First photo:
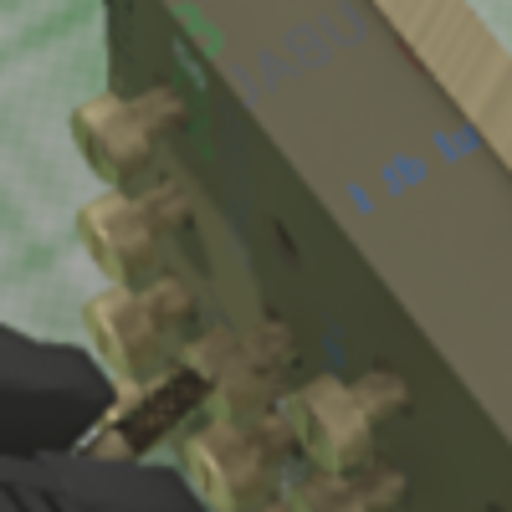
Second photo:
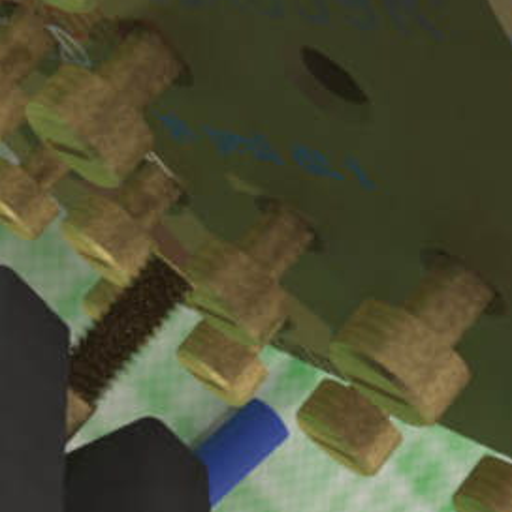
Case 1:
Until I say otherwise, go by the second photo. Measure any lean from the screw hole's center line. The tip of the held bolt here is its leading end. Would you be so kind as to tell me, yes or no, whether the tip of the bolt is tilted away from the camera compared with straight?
No

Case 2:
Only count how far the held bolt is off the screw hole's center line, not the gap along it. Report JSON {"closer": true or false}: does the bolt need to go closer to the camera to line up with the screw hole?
{"closer": true}
